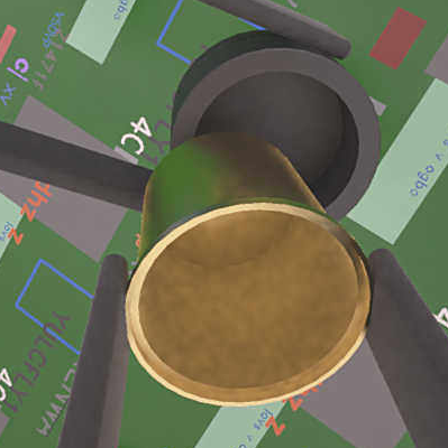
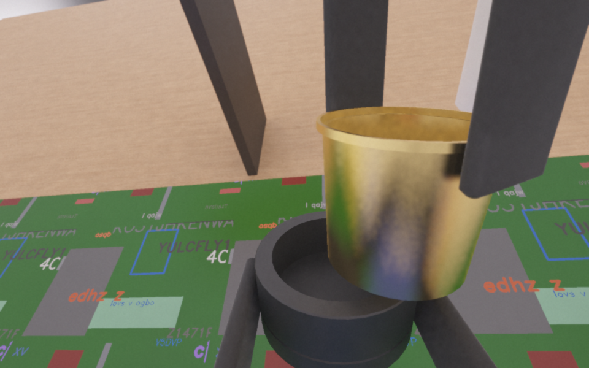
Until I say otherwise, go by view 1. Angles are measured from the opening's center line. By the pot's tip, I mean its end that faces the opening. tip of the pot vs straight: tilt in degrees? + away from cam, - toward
-4.8°
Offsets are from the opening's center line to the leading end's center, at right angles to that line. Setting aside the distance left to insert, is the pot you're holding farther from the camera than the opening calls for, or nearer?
Farther
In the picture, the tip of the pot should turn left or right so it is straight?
right
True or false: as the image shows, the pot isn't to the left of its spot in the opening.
False
